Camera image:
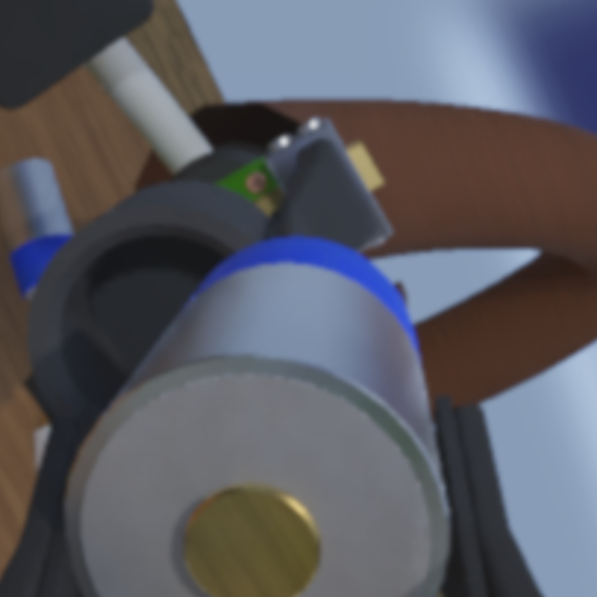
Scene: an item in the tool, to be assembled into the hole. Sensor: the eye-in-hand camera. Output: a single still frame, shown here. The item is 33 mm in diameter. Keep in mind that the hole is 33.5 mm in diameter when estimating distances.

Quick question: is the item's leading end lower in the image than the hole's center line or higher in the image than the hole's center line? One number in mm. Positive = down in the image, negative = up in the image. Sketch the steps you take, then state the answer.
Leading end at (298, 352), hole at (160, 341)
Gap along the axis ≈ 16.3 mm
Pushed straight in, it lands at (298, 325)
Its miss has a component of 17.0 px up in the image
Scale that way ≈ 6.2 px/mm
Offset = 17.0 / 6.2 = 2.7 mm
=> -2.7

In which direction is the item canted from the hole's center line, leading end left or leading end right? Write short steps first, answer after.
Leading end at (298, 352)
50 mm back along its center line: (265, 493)
If it were straight, that would be at (295, 494)
The difference has a component of 30.7 px left
At about 10.68 px/mm, that's 30.7 / 10.68 = 2.9 mm
Its rear end leans asin(2.9 / 50) = 3° that way, so its leading end points right
=> Right
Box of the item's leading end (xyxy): [182, 237, 415, 461]
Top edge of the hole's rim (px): (157, 236)
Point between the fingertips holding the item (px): (268, 450)
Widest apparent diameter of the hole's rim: 211 px
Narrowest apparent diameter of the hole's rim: 202 px
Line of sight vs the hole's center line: 17°
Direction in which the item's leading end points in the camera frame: [0.09, -0.35, 0.93]
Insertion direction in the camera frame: [0.03, -0.35, 0.94]
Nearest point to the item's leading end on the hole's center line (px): (145, 370)
